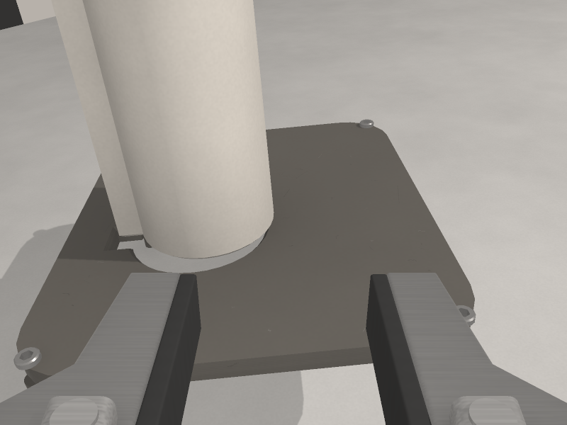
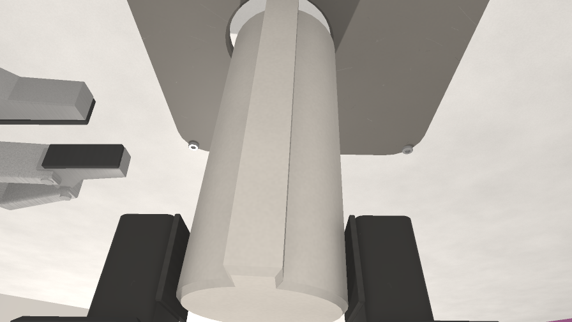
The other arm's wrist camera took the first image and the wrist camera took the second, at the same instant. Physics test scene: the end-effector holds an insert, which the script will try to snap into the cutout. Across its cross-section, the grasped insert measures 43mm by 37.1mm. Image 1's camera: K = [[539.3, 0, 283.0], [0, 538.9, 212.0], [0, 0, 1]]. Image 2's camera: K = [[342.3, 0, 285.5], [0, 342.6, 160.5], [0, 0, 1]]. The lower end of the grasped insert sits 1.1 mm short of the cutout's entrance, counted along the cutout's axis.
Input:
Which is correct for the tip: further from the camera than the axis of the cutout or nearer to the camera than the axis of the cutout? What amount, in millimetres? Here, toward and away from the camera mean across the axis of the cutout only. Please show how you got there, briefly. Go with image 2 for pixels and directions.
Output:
Image 2: tip at (284, 53), cutout at (279, 44)
Image 1: tip at (209, 221), cutout at (199, 229)
Let g be the gap along the axis, d the offset away from image 2's camera, and s the offset to the right in image 2
s ≈ 2.1 mm
In image 2 it looks 2.9 mm out along the axis: 0.57 g + 0.82 d - 0.01 s = 2.9
In image 1 it looks 1.7 mm out along the axis: 0.85 g - 0.13 d + 0.51 s = 1.7
Solving: g = 1.2 mm, d = 2.8 mm
Answer: 2.8 mm further

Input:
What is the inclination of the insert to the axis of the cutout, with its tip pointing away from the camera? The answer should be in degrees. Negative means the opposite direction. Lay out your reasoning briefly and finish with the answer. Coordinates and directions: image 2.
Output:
Tip at (284, 53)
50 mm back along its center line: (275, 160)
If it were straight, that would be at (279, 160)
The difference has a component of 0.7 px further from the camera
At about 2.09 px/mm, that's 0.7 / 2.09 = 0.3 mm
Its rear end leans asin(0.3 / 50) = 0° that way
Answer: 0

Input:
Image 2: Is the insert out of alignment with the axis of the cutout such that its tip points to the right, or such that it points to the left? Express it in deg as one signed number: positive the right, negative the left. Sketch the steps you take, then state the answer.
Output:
Tip at (284, 53)
50 mm back along its center line: (275, 160)
If it were straight, that would be at (279, 160)
The difference has a component of 4.0 px to the left
At about 3.49 px/mm, that's 4.0 / 3.49 = 1.1 mm
Its rear end leans asin(1.1 / 50) = 1° that way, so its tip points to the right
Answer: 1

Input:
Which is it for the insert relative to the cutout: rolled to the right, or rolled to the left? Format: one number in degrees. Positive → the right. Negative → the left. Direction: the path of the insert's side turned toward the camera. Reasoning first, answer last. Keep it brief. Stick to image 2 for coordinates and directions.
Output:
Across its tip, its midline runs from (239, 52) to (330, 54)
Matched to the cutout, that would run from (239, 52) to (330, 54)
So it's rolled about 0°
Answer: 0

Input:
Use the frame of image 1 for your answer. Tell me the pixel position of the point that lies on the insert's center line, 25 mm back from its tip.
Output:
(195, 141)

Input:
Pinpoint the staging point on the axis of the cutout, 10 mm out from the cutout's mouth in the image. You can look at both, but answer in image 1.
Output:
(193, 199)

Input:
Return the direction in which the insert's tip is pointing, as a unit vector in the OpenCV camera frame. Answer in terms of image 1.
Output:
[0.07, 0.84, 0.54]

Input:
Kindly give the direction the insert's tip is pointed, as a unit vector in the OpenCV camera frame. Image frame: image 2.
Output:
[0.05, -0.80, 0.59]

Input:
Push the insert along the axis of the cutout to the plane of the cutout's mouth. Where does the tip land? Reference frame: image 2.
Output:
(284, 51)

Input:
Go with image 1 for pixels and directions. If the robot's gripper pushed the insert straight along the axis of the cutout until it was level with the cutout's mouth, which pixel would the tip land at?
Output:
(209, 224)
